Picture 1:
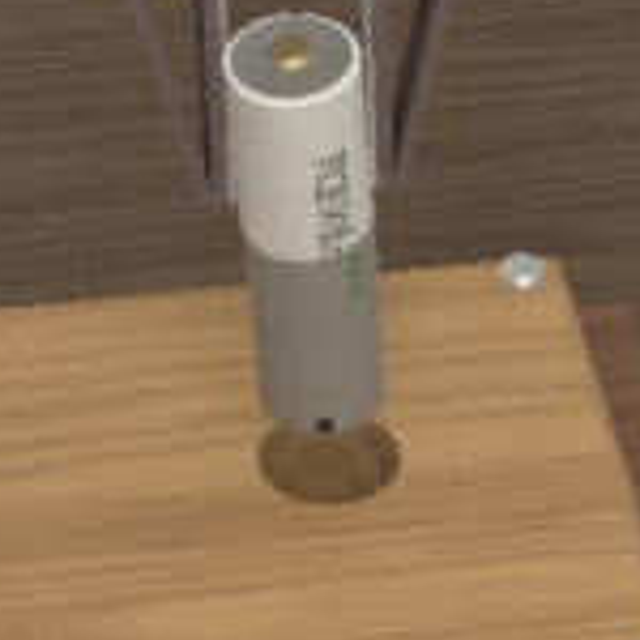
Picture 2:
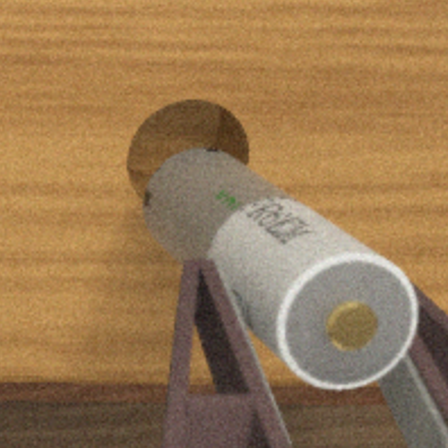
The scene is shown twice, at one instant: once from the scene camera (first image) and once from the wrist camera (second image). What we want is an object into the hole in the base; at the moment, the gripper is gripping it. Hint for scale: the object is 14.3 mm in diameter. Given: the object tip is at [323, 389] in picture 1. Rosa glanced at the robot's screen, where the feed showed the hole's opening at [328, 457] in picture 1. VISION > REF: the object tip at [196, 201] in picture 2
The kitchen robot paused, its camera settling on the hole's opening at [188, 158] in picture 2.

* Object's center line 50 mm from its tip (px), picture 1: [291, 56]
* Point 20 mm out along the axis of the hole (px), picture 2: [223, 211]
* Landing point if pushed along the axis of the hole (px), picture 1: [323, 437]
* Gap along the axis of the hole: 6.9 mm
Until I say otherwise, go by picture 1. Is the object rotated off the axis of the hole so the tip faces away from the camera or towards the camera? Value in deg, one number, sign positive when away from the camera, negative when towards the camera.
+6
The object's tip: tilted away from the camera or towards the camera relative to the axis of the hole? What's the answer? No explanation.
Away
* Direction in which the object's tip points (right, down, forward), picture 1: [0.10, 0.75, 0.65]
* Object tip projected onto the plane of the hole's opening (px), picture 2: [185, 183]
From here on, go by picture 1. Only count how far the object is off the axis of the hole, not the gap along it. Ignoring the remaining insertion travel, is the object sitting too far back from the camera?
Yes.
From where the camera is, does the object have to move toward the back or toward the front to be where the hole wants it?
front
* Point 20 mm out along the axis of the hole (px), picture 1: [327, 318]
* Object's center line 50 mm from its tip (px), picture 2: [349, 323]
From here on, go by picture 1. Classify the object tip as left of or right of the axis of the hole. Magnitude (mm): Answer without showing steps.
Left, 0.5 mm
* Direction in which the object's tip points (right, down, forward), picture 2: [-0.08, -0.31, 0.95]
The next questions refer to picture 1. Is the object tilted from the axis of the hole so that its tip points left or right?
Right
